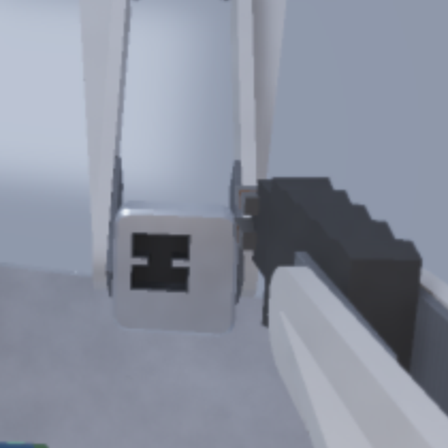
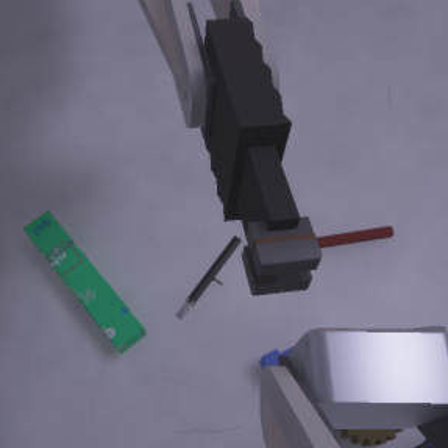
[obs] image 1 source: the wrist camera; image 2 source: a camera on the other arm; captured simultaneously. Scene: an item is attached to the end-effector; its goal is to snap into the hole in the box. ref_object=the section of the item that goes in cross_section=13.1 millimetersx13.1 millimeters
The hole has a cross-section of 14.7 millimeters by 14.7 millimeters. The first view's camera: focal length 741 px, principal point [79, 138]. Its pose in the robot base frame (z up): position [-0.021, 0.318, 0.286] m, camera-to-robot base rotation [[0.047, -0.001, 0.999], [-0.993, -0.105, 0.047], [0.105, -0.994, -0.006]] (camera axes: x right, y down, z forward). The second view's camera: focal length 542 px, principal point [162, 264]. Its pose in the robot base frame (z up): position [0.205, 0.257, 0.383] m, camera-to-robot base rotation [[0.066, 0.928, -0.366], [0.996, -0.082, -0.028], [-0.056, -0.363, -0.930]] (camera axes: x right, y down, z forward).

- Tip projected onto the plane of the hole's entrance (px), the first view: [255, 204]
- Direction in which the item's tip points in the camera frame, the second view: [0.14, 0.83, -0.55]
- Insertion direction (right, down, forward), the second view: [-0.01, 0.90, -0.43]
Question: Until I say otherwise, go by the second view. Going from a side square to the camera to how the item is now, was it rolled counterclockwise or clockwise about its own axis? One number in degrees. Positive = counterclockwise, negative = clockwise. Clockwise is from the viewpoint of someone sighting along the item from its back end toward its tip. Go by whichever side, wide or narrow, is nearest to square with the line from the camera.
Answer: 20
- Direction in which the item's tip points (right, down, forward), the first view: [-0.02, -0.21, 0.98]
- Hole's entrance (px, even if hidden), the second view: [376, 346]
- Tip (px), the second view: [286, 278]
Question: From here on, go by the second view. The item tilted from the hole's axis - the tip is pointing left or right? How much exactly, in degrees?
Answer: Right, 10°
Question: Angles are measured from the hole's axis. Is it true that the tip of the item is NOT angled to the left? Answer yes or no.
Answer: yes
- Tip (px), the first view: [259, 210]
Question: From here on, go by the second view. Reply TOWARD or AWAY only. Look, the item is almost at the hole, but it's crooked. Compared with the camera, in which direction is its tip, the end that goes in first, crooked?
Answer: TOWARD
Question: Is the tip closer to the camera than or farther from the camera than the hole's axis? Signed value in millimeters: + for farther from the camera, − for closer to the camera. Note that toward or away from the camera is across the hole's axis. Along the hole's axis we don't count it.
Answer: -24.1
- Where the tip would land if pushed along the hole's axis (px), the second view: [290, 320]
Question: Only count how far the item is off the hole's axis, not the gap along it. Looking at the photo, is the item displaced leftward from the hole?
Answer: Yes
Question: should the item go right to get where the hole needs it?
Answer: yes
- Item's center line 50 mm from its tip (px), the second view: [237, 120]
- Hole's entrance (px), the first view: [160, 262]
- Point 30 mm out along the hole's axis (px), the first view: [158, 292]
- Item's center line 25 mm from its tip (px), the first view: [288, 245]
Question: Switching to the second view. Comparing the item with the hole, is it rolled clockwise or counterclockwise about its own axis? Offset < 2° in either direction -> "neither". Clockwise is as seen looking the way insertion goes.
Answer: neither
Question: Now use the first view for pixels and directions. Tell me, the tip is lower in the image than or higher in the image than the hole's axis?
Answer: Higher
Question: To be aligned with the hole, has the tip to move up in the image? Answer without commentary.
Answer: No
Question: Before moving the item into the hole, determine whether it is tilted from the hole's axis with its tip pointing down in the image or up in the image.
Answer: Up
